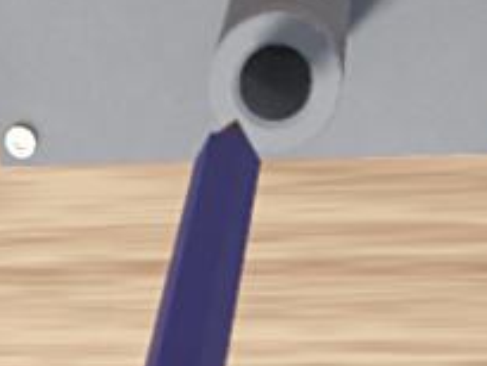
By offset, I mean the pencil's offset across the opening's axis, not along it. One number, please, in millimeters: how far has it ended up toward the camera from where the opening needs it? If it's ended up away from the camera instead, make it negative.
-3.4 mm
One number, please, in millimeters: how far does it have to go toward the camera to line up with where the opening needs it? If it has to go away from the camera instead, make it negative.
+3.4 mm
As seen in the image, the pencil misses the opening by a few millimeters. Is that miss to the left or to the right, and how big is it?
To the left, 4.8 mm
